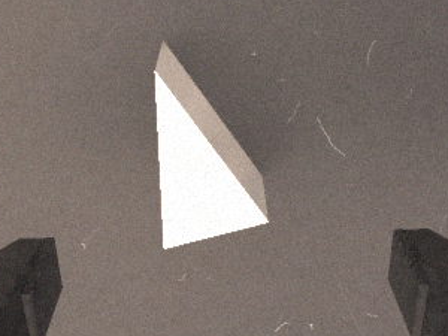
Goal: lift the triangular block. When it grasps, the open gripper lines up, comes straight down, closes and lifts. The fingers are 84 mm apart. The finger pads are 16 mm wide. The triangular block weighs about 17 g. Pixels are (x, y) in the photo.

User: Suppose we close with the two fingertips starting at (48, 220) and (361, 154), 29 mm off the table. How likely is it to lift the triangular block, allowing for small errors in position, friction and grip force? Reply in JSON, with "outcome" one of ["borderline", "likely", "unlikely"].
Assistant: {"outcome": "unlikely"}
